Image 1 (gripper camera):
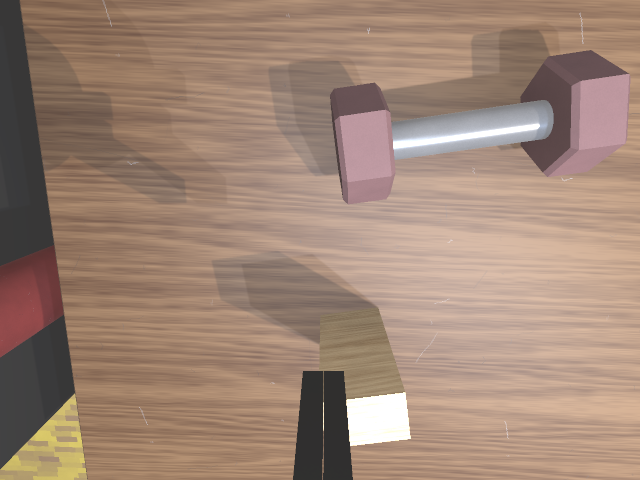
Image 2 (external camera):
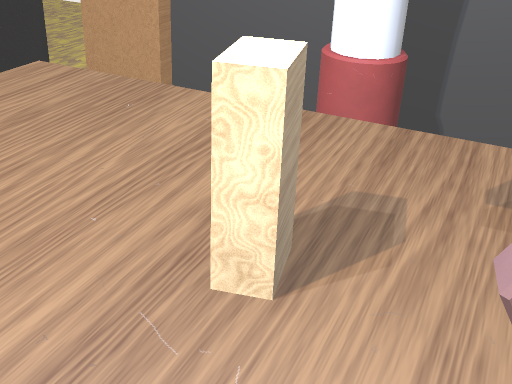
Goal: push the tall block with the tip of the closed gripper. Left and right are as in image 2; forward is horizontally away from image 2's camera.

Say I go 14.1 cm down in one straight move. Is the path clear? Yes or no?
No
